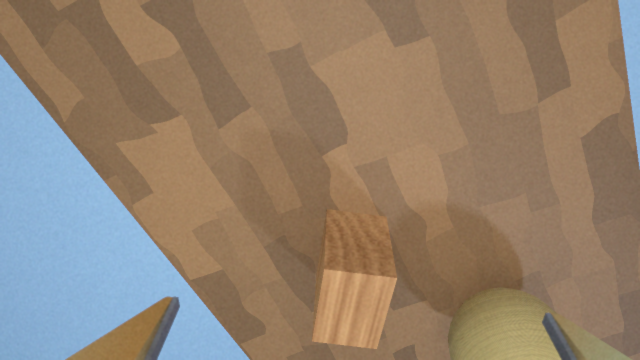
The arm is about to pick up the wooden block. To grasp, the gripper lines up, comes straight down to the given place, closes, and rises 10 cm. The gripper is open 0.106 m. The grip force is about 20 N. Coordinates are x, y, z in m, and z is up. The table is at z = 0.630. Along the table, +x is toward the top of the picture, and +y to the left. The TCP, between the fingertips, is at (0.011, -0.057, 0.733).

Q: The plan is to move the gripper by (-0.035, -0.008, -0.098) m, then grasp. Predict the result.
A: It's held firmly, and lifts cleanly.

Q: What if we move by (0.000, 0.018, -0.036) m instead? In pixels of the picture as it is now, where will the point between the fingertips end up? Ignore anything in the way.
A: (307, 233)

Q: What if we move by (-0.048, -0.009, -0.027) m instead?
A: (374, 344)

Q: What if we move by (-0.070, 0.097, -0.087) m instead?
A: (172, 276)

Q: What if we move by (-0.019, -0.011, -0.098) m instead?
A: (371, 192)

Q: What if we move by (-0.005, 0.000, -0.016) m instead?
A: (356, 283)
